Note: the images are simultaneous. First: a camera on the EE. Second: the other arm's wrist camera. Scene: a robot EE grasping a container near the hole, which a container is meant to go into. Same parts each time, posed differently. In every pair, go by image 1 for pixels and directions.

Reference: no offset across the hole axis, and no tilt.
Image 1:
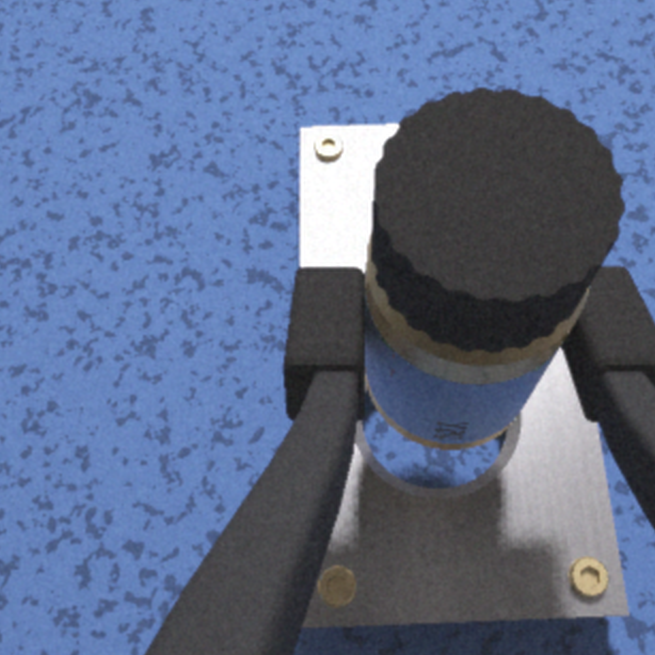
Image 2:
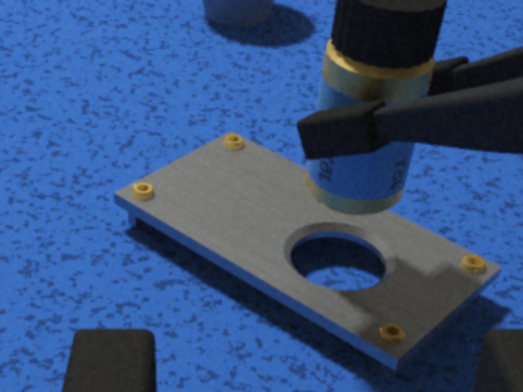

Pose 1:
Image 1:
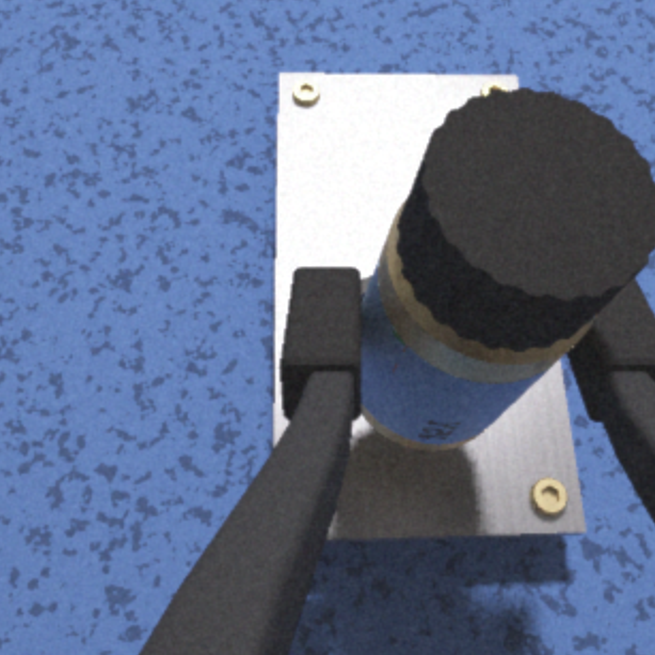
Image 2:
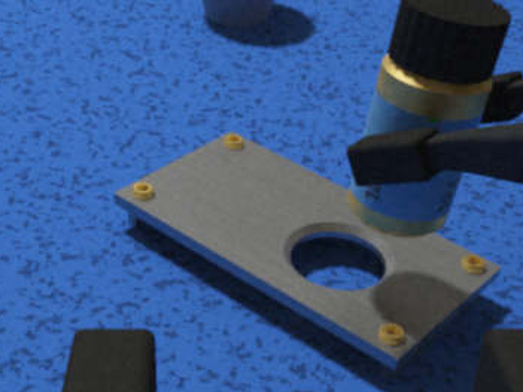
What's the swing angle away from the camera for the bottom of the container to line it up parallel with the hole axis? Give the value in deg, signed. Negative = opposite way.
2.1

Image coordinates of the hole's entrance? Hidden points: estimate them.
(405, 342)

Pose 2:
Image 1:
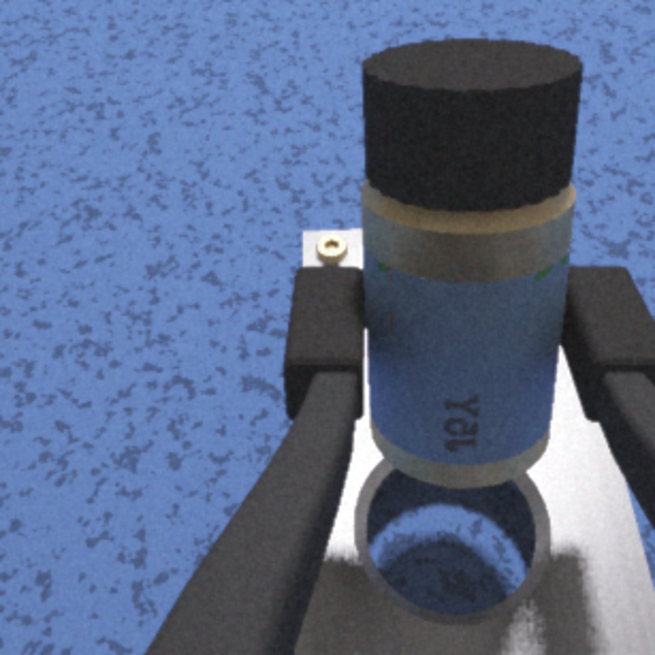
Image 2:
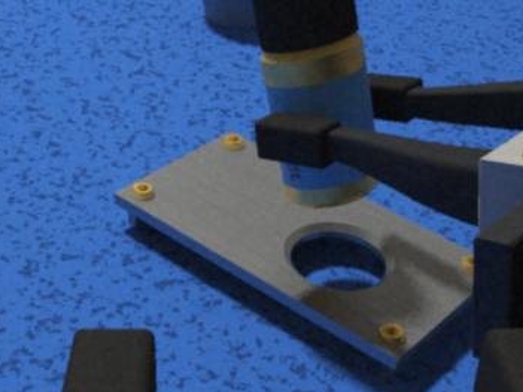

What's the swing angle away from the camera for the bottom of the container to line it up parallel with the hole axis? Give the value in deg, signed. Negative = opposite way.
20.6

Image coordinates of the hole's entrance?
(451, 522)

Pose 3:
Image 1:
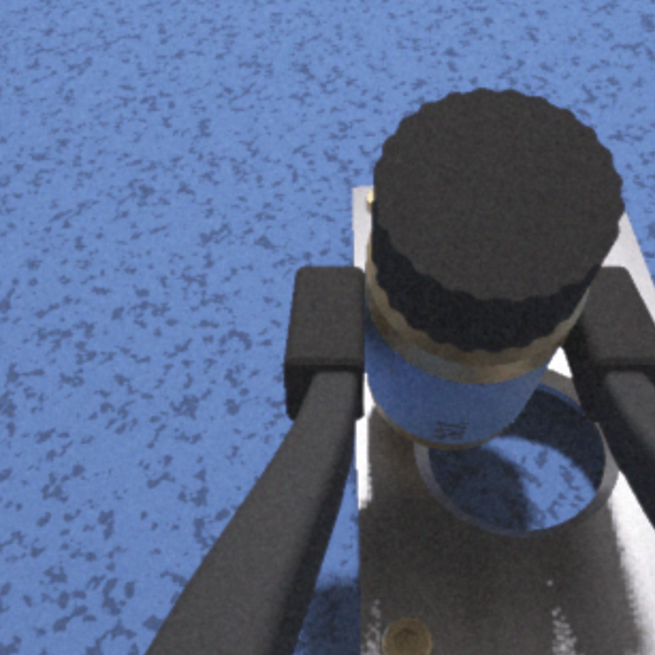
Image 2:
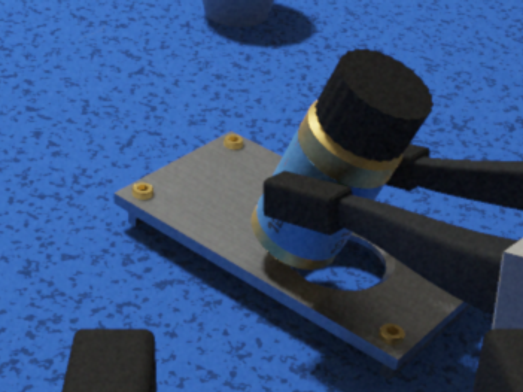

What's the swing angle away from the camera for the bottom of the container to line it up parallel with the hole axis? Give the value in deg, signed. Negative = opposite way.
-17.1

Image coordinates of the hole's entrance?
(515, 441)
